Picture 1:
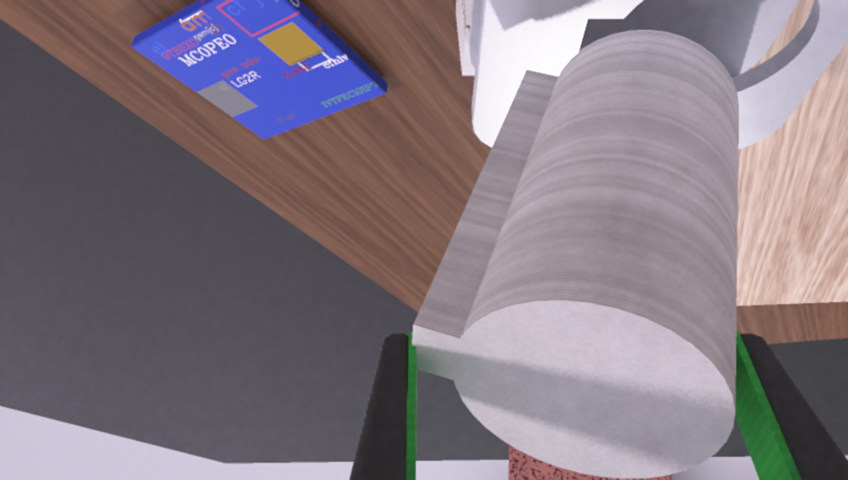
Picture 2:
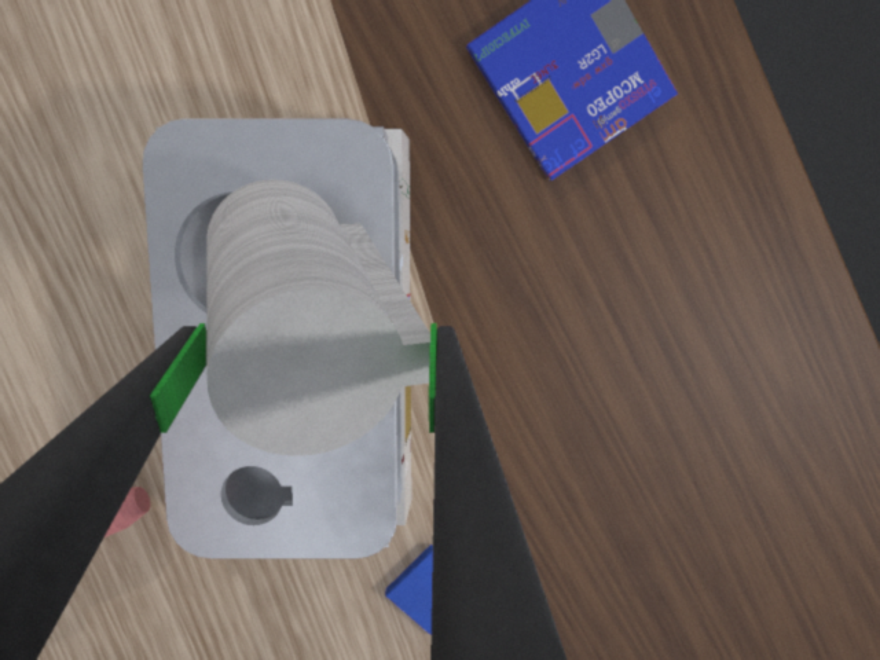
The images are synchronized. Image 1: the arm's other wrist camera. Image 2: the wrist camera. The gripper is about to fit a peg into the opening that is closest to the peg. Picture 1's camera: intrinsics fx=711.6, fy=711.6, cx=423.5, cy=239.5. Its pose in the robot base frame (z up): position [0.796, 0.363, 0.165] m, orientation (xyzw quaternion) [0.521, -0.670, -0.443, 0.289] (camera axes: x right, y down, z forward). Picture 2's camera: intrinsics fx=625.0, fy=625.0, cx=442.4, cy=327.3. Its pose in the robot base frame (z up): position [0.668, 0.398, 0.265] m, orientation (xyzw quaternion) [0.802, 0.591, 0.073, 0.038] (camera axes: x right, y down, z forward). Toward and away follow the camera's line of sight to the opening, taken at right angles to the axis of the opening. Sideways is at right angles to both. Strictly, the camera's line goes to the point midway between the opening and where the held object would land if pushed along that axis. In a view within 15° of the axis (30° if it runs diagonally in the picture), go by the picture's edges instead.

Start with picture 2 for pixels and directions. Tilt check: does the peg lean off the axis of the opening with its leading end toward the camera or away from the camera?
Away
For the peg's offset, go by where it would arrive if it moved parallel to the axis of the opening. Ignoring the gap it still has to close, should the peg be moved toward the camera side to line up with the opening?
No
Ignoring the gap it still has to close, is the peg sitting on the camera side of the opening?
Yes
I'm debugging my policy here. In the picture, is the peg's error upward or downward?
Upward
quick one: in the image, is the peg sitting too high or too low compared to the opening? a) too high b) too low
a
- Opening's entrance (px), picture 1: (709, 42)
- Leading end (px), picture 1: (639, 115)
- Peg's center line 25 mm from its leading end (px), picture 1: (626, 182)
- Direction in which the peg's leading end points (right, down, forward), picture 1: [0.31, -0.65, 0.69]
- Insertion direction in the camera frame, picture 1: [0.00, -0.90, 0.44]
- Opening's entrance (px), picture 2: (241, 259)
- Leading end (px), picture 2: (276, 244)
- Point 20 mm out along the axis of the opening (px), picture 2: (220, 261)
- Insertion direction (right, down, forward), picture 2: [0.00, -0.15, 0.99]
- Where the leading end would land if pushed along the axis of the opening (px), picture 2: (288, 243)
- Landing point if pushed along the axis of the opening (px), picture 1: (630, 58)
